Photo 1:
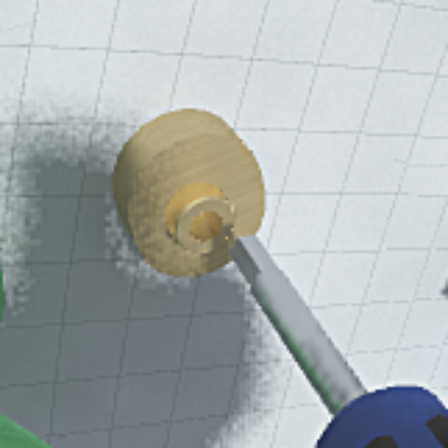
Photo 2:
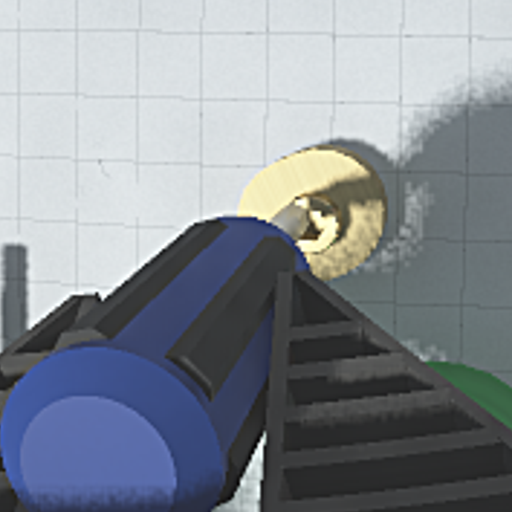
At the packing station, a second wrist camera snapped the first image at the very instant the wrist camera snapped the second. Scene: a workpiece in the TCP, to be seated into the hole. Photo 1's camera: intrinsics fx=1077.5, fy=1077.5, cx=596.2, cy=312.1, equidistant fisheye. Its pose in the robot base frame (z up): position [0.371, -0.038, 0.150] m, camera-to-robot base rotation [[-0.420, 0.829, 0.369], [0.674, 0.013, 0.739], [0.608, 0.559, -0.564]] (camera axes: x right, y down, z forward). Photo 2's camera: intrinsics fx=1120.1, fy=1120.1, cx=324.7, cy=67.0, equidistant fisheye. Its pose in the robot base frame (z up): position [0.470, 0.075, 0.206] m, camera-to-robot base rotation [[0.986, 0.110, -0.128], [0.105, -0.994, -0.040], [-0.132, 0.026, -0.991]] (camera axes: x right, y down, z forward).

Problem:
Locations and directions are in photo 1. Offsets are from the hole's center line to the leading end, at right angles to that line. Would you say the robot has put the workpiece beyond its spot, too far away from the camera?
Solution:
Yes

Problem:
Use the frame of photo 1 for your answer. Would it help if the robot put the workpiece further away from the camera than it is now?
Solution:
No

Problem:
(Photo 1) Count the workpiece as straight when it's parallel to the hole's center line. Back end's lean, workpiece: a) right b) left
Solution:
b

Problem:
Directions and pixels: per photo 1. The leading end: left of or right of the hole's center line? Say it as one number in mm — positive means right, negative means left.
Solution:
2.9

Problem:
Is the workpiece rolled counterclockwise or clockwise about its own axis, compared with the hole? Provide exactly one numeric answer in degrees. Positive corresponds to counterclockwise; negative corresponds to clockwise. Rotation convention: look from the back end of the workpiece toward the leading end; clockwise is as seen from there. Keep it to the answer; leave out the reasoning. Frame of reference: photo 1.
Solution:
-17

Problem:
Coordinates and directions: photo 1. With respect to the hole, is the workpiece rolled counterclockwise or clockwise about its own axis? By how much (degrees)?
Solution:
Clockwise, 17°
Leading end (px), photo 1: (244,248)
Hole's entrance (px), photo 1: (206,226)
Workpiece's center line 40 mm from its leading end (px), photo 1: (358,415)
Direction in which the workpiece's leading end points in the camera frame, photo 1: [-0.58, -0.57, 0.58]
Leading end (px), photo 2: (293,217)
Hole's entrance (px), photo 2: (309,225)
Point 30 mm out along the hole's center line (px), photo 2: (279,258)
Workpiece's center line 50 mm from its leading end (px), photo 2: (233,295)
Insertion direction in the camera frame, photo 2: [0.13, -0.03, 0.99]
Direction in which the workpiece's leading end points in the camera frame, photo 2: [0.12, -0.06, 0.99]
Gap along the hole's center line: 8.9 mm
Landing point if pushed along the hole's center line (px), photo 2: (301,209)
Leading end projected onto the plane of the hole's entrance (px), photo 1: (223,219)
